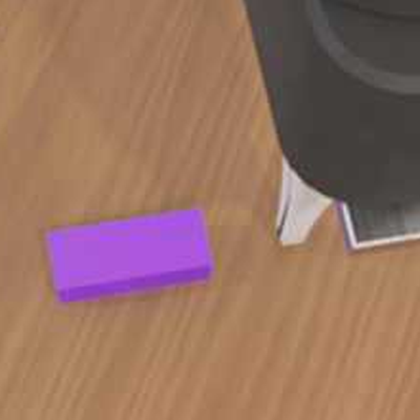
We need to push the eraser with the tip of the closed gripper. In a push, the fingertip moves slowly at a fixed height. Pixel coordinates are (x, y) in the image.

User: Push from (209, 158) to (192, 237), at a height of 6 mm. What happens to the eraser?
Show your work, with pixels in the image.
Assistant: In the image, it goes mostly down.
The center of mass is at (129, 256).
The push's line passes right of the center of mass.
Pushing down, right of the center of mass, turns it clockwise.
Answer: It slides, and turns clockwise by about 20° (seen from above).
